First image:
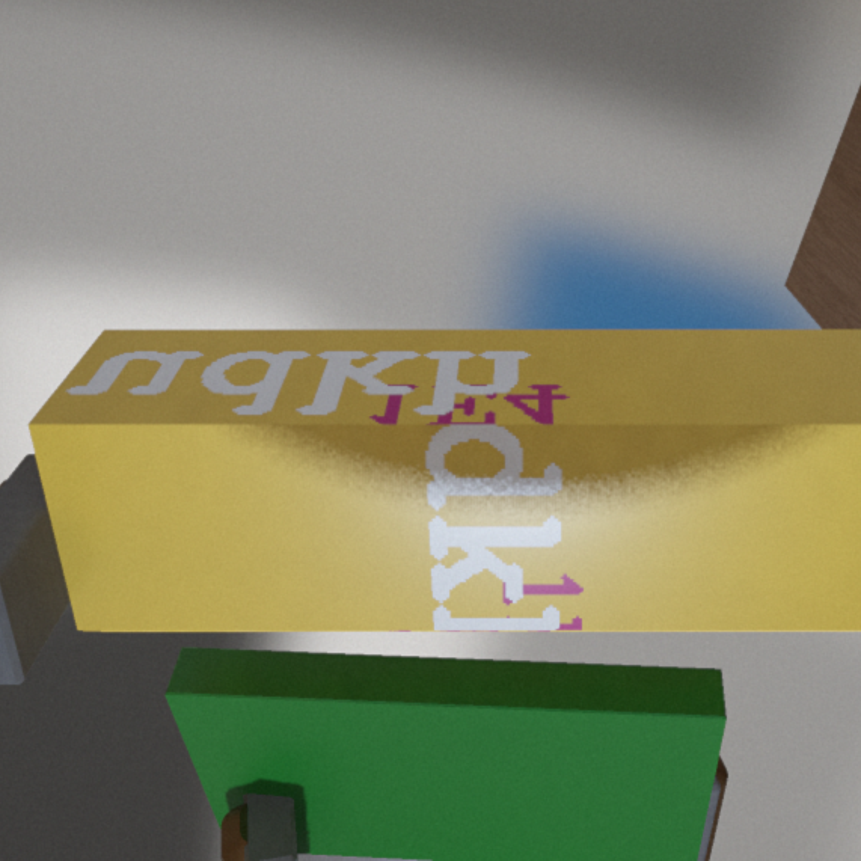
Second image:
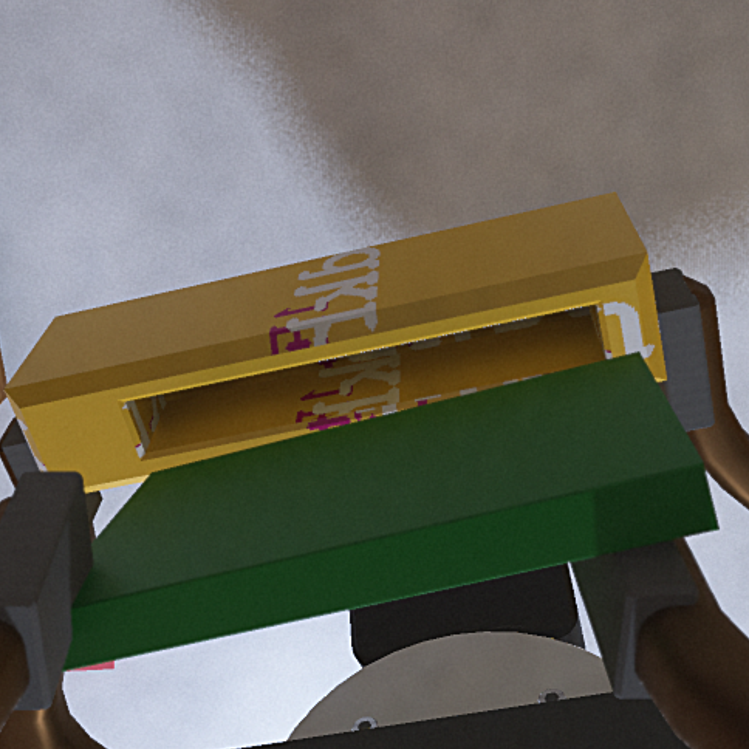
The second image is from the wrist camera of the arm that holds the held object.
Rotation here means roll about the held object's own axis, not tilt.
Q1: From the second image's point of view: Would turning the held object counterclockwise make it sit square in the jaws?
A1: no

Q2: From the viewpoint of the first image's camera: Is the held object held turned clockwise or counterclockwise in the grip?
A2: clockwise
